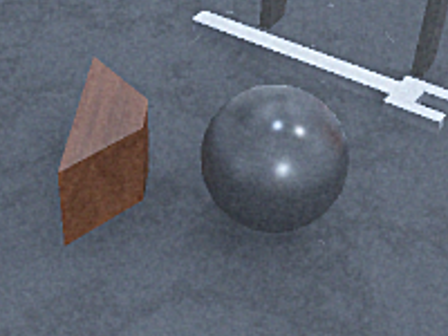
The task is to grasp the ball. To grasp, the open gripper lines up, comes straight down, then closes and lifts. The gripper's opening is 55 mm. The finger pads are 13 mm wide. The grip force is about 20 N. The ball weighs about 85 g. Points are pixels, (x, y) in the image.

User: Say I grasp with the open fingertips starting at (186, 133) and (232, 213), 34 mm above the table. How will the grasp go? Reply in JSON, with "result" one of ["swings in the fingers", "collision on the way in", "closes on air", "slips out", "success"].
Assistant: {"result": "slips out"}
